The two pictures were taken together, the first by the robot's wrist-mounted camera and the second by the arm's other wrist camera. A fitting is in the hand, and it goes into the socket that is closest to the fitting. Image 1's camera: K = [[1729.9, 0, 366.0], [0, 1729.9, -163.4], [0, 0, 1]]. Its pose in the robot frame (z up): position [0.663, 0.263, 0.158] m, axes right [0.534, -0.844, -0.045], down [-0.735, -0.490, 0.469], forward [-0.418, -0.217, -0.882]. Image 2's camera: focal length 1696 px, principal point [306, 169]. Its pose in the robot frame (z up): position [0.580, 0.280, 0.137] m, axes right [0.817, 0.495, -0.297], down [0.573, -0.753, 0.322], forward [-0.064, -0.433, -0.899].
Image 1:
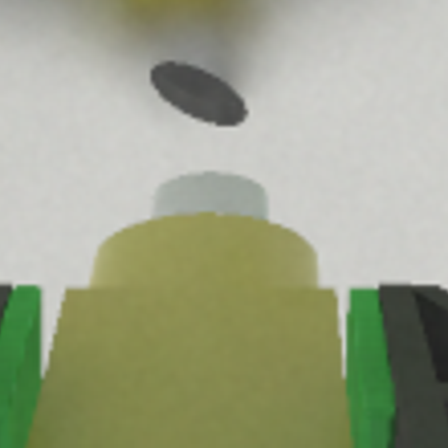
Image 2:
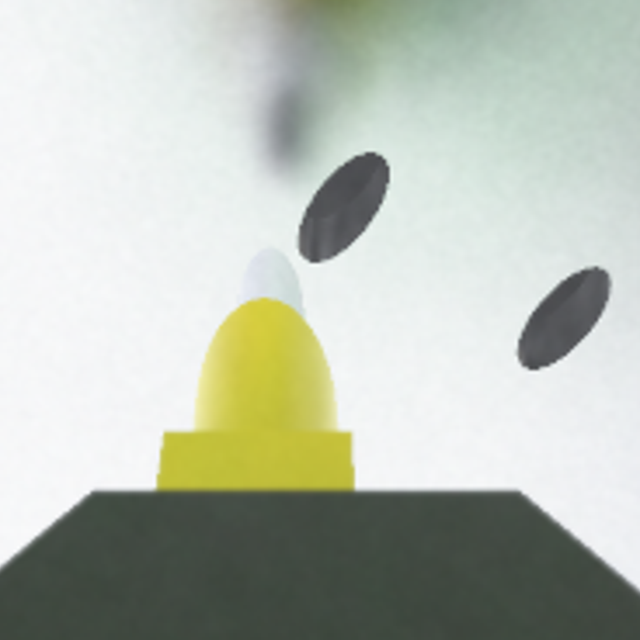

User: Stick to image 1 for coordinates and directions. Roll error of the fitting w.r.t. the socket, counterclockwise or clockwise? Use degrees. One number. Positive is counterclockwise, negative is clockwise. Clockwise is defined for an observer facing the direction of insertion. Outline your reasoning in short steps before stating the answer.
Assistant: Across its tip, its midline runs from [158, 193] to [263, 194]
Matched to the socket, that would run from [165, 168] to [256, 218]
So it's rolled about 30° counterclockwise
Final answer: +30

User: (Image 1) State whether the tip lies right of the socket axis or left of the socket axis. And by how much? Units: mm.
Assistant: 0.2 mm right

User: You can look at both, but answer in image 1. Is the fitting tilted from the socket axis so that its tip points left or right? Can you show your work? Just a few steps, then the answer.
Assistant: Tip at [211, 193]
30 mm back along its center line: [198, 375]
If it were straight, that would be at [229, 383]
The difference has a component of 29.8 px left
At about 15.55 px/mm, that's 29.8 / 15.55 = 1.9 mm
Its back end leans asin(1.9 / 30) = 4° that way, so its tip points right
Final answer: Right

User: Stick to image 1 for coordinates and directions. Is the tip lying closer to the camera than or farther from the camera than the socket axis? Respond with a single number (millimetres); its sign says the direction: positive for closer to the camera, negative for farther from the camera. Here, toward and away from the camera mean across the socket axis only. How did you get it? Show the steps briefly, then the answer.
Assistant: Image 1: tip at [211, 193], socket at [199, 94]
Image 2: tip at [270, 311], socket at [343, 208]
Let g be the gap along the axis, d the offset away from image 1's camera, and s the offset to the right in image 1
s ≈ 0.2 mm
In image 1 it looks 8.1 mm out along the axis: 0.35 g + 0.94 d = 8.1
In image 2 it looks 6.3 mm out along the axis: 0.51 g + 0.08 d + 0.86 s = 6.3
Solving: g = 11.3 mm, d = 4.4 mm
Final answer: -4.4

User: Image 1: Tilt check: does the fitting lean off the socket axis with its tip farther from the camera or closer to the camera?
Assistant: Farther

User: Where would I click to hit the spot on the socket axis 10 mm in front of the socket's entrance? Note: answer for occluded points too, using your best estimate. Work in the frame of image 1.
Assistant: [203, 137]

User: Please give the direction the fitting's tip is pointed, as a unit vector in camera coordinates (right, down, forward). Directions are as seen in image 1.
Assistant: [-0.06, -0.19, 0.98]

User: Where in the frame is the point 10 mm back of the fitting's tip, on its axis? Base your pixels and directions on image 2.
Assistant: [267, 401]

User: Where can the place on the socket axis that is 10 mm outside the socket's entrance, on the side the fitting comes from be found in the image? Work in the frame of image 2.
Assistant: [342, 291]

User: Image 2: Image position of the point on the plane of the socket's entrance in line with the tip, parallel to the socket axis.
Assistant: [277, 216]

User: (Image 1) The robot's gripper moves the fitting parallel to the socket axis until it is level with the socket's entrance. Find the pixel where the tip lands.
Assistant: [206, 141]

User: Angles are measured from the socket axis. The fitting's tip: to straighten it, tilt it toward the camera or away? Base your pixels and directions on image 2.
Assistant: Toward, by 4°.

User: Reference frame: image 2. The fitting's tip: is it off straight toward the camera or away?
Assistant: Away, by 4°.
